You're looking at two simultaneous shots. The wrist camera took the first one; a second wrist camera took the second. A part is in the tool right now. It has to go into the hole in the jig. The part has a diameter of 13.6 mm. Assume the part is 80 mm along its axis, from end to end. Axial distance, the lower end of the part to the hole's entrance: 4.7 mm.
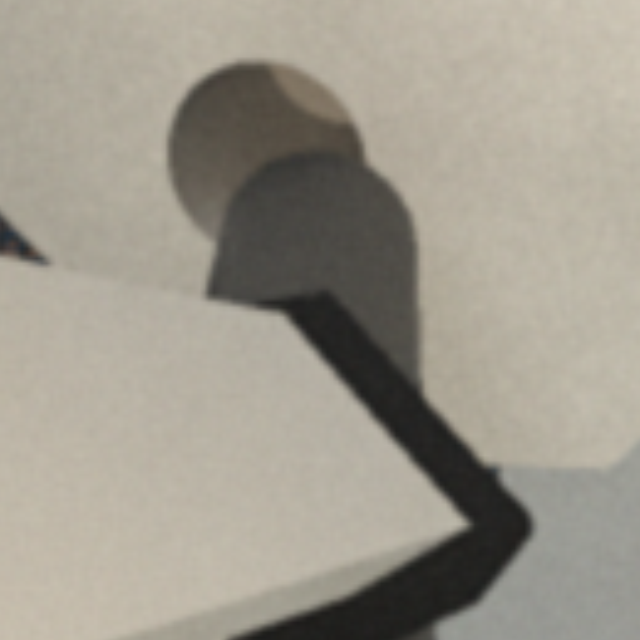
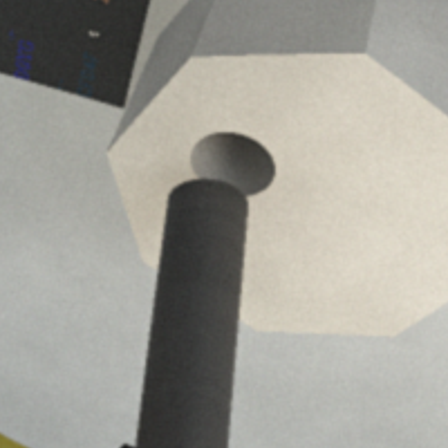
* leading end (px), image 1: (318, 251)
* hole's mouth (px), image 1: (266, 164)
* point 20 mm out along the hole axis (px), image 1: (193, 284)
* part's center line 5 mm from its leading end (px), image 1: (315, 276)
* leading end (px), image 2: (208, 203)
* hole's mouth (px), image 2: (232, 165)
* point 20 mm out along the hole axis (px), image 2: (207, 249)
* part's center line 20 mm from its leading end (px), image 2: (196, 305)
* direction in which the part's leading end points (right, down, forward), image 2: [0.07, -0.91, 0.40]
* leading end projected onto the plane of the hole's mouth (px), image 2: (214, 185)
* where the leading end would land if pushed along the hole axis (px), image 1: (332, 224)
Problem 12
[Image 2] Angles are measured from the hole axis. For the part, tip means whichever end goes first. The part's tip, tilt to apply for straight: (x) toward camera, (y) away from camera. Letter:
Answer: y
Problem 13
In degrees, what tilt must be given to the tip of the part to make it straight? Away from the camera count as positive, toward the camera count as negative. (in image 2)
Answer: +7°
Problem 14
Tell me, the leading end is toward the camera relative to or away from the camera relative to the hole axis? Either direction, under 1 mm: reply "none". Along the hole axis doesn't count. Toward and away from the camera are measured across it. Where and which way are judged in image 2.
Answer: away
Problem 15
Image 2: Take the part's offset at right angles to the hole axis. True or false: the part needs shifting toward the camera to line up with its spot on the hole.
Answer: True
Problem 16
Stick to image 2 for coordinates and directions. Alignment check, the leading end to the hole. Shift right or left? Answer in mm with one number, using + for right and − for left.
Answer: 2.0
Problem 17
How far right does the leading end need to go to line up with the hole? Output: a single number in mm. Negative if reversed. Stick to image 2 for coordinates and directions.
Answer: 2.0
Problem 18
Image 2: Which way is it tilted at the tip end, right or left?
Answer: left
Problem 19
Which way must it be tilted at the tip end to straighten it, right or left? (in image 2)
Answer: right
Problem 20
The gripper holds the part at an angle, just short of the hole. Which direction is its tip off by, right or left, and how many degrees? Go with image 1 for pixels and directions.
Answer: Left, 11 degrees
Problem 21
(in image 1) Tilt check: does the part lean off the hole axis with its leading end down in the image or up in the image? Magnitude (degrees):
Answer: down, 4°
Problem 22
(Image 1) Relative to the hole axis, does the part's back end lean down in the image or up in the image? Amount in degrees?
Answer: up, 4°
